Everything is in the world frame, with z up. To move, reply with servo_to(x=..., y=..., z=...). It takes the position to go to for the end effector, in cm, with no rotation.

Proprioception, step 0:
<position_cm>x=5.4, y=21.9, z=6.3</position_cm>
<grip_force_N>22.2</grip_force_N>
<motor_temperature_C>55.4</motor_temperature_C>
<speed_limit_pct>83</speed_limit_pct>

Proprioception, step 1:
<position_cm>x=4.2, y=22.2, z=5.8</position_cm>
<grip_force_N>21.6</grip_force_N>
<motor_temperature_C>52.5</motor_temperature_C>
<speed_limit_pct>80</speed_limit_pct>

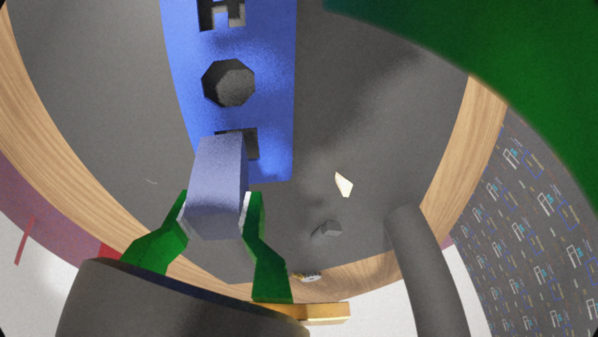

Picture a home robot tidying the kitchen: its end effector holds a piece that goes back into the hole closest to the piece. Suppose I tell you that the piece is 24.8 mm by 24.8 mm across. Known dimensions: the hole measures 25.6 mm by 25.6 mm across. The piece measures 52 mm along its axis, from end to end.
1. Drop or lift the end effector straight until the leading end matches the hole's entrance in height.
servo_to(x=4.2, y=22.2, z=5.6)
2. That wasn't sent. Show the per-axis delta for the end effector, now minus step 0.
x=-1.2, y=0.3, z=-0.5
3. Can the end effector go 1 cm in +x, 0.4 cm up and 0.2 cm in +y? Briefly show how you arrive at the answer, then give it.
Now at x=4.2, y=22.2, z=5.8
Move by x=1.0, y=0.2, z=0.4
x: 4.2 + 1.0 = 5.2
y: 22.2 + 0.2 = 22.4
z: 5.8 + 0.4 = 6.2
=> servo_to(x=5.2, y=22.4, z=6.2)
